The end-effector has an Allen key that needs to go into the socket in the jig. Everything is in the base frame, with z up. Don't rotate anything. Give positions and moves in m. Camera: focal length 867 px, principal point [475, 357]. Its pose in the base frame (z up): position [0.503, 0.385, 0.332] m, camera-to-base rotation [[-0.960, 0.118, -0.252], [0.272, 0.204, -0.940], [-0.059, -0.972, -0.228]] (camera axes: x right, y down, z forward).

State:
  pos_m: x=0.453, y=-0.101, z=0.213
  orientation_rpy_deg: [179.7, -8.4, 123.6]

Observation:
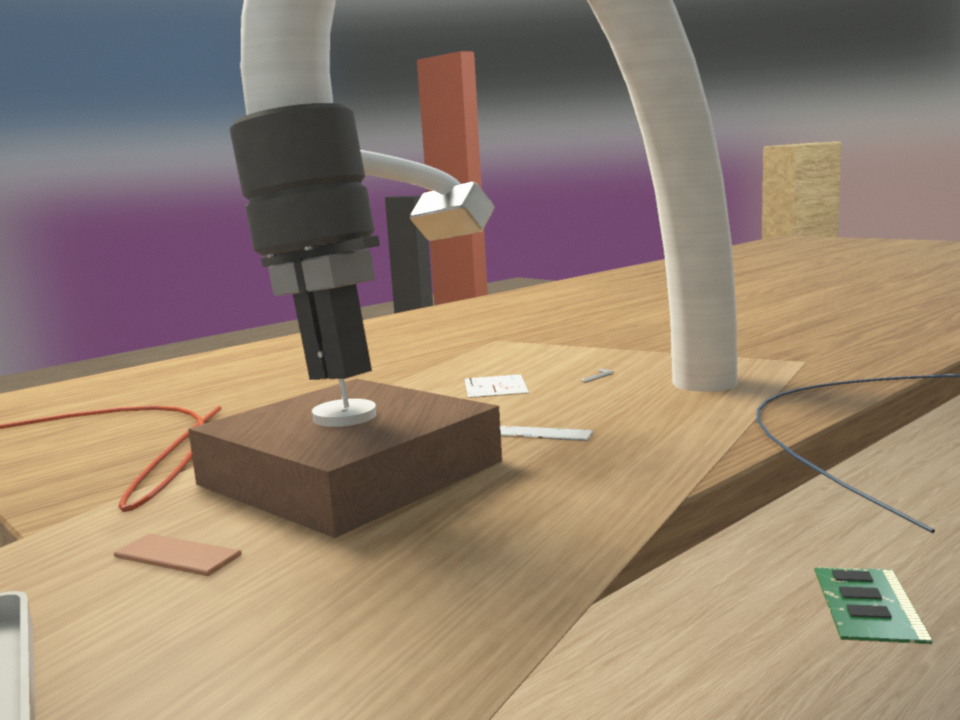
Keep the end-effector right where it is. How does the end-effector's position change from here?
x=0.000, y=0.000, z=0.000
